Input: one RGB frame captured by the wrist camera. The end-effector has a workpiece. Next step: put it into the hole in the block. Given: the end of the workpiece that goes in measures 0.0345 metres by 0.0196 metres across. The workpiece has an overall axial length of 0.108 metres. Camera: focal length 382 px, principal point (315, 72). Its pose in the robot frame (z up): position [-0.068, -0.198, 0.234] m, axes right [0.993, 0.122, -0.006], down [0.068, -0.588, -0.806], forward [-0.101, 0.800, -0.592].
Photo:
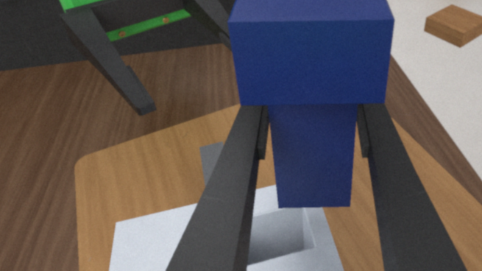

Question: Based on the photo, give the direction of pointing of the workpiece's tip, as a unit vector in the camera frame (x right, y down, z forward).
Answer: [0.01, 0.82, 0.57]

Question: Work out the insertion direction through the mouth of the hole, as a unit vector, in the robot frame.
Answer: [0.00, 0.00, -1.00]

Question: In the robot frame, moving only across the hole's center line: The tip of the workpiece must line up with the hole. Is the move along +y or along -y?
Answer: -y

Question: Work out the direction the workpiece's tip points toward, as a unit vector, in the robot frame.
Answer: [0.01, -0.03, -1.00]

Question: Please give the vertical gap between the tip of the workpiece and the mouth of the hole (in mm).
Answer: 14.8 mm

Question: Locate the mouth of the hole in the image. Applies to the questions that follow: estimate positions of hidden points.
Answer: (269, 233)

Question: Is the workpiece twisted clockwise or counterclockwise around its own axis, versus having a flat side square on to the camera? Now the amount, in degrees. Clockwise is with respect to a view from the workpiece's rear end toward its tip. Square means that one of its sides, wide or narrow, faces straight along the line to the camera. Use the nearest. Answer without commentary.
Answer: 0°

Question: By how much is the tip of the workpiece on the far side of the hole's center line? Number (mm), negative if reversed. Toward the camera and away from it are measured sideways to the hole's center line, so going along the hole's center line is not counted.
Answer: 11.6

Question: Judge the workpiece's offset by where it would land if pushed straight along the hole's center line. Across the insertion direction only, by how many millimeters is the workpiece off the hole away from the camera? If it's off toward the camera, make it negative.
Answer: +11.6 mm

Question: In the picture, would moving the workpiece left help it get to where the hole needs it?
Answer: Yes

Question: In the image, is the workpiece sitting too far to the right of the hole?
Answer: Yes

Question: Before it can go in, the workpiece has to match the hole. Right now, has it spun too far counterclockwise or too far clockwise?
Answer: clockwise

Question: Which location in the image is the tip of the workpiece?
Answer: (314, 190)

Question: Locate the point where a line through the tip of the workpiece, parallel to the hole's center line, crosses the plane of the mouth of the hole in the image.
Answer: (314, 208)

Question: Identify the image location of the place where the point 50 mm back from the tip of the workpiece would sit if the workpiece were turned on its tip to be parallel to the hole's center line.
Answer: (313, 116)

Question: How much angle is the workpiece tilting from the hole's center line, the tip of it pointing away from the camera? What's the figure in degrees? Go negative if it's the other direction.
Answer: -1

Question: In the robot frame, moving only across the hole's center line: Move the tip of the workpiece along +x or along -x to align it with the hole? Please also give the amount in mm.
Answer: -x, 20.1 mm
